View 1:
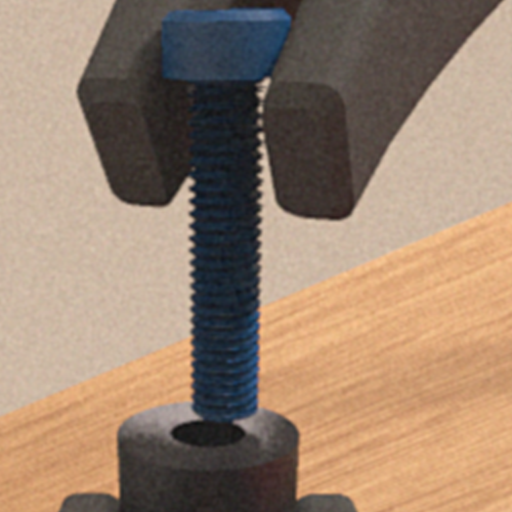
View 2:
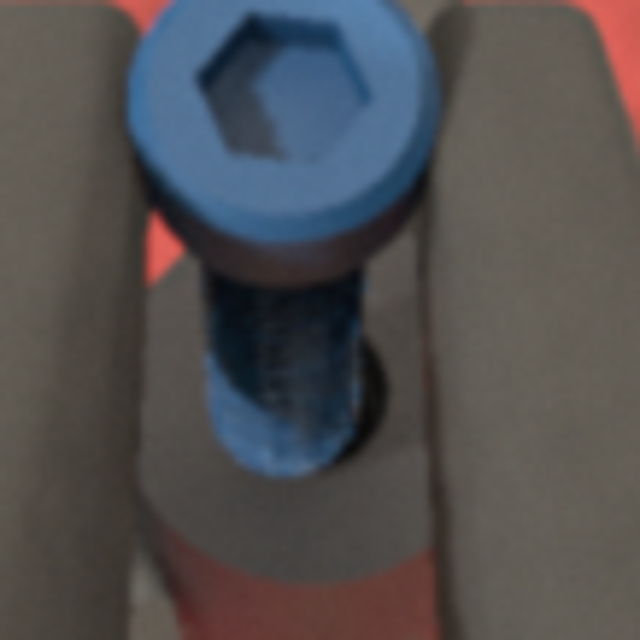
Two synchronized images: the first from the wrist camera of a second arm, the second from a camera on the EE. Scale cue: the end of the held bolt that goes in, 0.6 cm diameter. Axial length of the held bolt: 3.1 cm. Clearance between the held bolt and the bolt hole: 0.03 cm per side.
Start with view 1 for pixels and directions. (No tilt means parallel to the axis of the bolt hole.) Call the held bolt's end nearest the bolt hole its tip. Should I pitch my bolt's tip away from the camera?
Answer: No.

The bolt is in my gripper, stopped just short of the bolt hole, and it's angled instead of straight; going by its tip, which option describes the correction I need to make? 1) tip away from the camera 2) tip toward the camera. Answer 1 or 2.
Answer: 2

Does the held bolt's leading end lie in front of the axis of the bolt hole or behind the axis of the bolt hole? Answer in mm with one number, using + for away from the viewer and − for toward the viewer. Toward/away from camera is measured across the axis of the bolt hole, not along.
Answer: 0.7

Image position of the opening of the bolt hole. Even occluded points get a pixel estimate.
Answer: (208, 432)

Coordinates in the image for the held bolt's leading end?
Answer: (224, 409)

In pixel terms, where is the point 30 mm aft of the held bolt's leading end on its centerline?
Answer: (226, 23)

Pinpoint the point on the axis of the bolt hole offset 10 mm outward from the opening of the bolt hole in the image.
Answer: (208, 319)

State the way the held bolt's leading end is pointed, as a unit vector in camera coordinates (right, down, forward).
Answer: [0.01, 0.90, 0.44]

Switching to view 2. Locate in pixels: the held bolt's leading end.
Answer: (283, 405)

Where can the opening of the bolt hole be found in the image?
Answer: (308, 390)

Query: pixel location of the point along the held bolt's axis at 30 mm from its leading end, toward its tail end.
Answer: (283, 99)

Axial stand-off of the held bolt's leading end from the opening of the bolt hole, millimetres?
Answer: 1.9 mm

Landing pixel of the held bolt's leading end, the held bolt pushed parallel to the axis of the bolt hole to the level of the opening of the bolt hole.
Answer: (282, 418)

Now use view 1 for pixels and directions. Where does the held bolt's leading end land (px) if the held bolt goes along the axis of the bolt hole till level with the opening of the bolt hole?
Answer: (224, 429)
